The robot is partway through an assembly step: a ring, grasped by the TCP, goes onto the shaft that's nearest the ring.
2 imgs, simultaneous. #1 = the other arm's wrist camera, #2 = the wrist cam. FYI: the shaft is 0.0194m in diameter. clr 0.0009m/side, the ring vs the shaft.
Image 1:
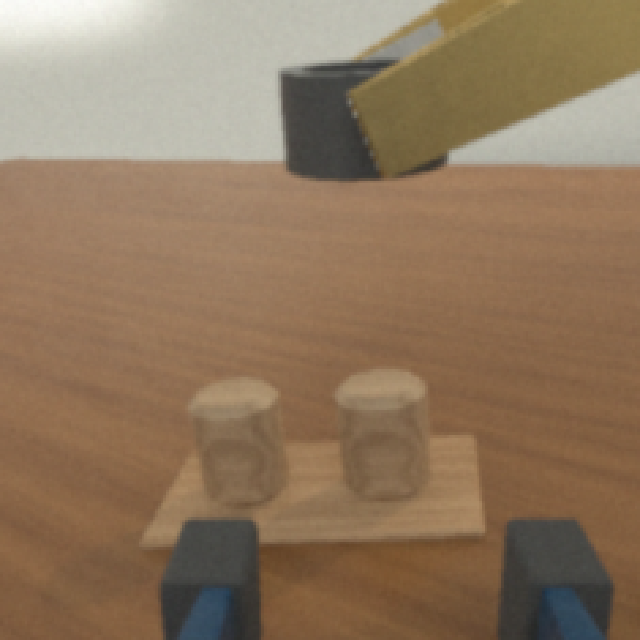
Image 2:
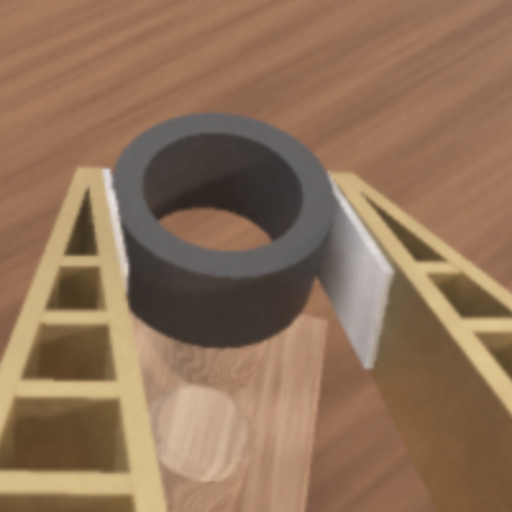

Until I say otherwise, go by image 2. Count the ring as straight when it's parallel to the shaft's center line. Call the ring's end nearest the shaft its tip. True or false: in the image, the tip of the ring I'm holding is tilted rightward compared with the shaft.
True

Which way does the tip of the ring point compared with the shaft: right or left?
Right

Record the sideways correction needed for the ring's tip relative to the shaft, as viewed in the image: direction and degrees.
Left, 2°

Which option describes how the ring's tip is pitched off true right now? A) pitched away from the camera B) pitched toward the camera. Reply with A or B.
A

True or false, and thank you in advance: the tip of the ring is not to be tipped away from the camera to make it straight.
True

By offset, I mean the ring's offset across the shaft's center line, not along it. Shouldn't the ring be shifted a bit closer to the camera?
No

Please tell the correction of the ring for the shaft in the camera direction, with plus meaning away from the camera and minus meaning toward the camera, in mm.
+1.9 mm

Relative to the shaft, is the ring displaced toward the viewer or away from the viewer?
Toward the viewer

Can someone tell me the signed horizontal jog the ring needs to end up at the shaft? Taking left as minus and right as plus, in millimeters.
+5.1 mm

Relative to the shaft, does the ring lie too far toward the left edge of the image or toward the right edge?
It lies too far toward the left edge.

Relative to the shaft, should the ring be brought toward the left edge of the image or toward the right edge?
It should be brought toward the right edge.
